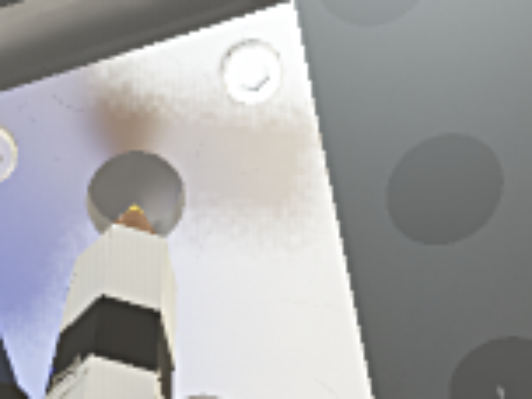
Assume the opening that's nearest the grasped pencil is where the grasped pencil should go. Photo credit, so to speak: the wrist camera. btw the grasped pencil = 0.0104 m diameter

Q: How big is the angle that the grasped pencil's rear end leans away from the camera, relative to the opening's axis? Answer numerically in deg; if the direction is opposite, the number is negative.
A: -5
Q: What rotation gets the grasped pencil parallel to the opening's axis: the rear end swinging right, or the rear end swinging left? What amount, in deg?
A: 3° right
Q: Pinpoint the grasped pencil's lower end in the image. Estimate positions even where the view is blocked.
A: (135, 210)
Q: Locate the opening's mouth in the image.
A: (135, 200)
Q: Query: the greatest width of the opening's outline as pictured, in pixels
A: 100
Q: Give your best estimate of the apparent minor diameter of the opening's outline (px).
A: 95
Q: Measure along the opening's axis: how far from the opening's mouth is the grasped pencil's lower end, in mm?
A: 2.3 mm
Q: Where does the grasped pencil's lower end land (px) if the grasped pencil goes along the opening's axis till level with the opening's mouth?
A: (135, 202)
